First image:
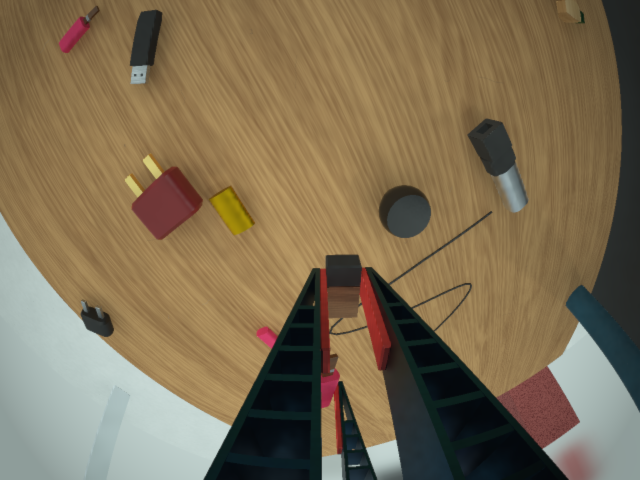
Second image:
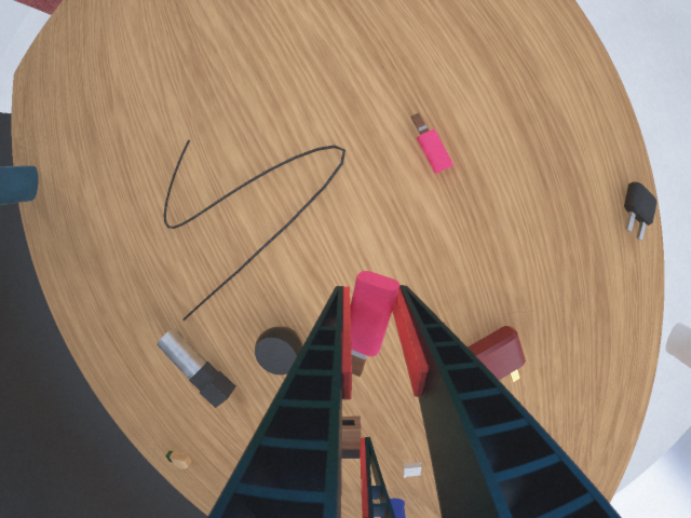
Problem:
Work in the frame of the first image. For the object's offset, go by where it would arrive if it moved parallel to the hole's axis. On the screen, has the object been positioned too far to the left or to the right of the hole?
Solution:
It has been positioned too far to the left.
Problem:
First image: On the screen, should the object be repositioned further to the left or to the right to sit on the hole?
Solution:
It should be repositioned further to the right.
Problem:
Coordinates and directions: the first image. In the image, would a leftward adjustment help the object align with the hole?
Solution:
No
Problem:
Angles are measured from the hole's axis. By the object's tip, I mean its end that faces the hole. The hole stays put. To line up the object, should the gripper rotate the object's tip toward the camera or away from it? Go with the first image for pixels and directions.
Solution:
Rotate the tip 6.8° toward the camera.
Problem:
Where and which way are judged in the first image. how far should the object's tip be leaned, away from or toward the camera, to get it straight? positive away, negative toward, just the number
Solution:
-6.8°
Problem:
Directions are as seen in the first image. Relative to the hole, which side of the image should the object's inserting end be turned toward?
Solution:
Left
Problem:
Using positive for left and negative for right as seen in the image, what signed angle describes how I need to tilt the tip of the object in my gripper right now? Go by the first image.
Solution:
9.8°
